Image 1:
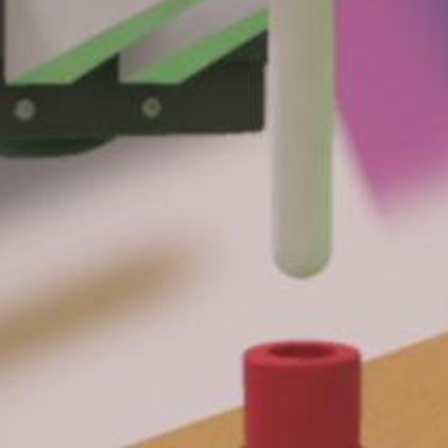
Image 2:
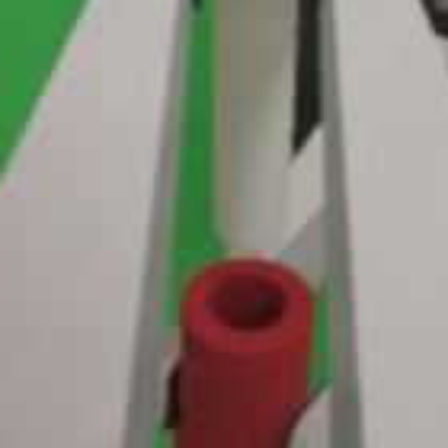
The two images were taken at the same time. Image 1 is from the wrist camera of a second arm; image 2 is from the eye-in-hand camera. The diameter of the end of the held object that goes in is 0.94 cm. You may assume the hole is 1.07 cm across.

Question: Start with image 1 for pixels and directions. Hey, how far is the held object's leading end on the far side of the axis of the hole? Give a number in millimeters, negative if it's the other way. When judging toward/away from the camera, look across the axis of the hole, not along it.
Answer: 0.0

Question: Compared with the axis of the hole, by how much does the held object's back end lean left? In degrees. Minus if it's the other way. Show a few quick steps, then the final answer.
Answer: Tip at (301, 278)
30 mm back along its center line: (301, 78)
If it were straight, that would be at (300, 78)
The difference has a component of 0.8 px right
At about 6.79 px/mm, that's 0.8 / 6.79 = 0.1 mm
Its back end leans asin(0.1 / 30) = 0° that way
Final answer: 0
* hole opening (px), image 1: (301, 351)
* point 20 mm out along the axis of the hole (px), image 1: (301, 220)
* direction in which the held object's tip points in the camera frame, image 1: [0.00, 0.97, 0.22]
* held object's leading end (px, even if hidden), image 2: (249, 244)
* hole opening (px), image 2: (248, 302)
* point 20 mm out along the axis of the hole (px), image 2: (251, 195)
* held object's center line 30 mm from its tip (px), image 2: (254, 62)
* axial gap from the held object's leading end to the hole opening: 11.2 mm
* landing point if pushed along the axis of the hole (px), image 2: (248, 302)
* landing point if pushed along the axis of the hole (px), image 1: (301, 351)
